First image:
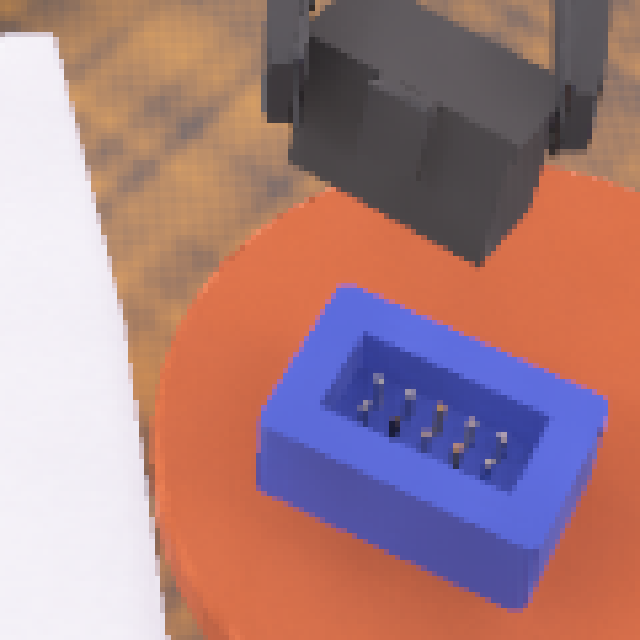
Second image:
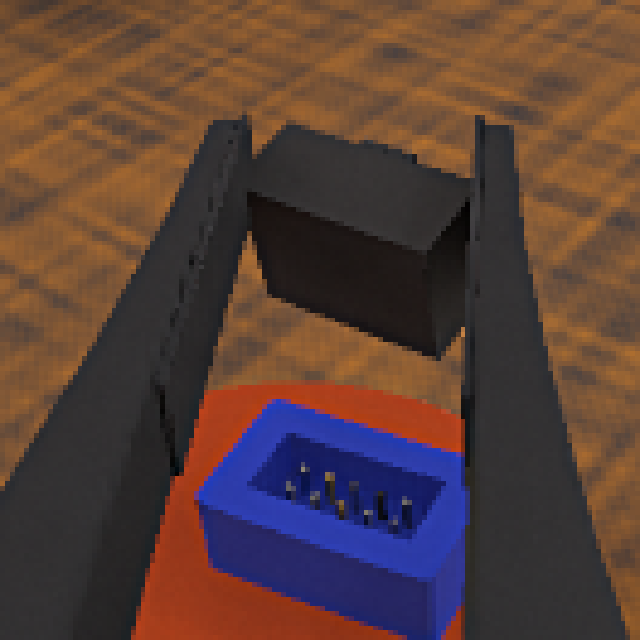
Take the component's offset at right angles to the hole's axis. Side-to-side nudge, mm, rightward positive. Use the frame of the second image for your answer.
-4.6 mm

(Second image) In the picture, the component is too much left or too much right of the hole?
Too much right

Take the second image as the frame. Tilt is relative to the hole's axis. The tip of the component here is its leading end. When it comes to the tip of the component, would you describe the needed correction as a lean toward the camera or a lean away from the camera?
Toward

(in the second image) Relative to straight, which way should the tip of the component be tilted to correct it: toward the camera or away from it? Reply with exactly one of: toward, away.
toward

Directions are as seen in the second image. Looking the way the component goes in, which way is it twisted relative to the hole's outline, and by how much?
Clockwise, 7°

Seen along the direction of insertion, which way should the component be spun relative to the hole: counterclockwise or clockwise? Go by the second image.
It should be spun counterclockwise.

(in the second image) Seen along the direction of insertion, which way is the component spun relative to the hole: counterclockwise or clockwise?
It's spun clockwise.

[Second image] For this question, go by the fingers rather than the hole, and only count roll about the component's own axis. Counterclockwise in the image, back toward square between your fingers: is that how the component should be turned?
Yes

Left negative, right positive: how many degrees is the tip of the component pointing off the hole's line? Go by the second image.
5°

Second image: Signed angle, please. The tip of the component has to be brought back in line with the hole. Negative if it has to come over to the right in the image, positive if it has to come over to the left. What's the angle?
5°

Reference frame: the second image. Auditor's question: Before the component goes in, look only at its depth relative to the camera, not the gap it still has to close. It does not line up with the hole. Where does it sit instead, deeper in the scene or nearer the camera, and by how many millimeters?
Nearer the camera, 3.3 mm

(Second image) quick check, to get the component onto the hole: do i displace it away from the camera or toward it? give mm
away from the camera, 3.3 mm
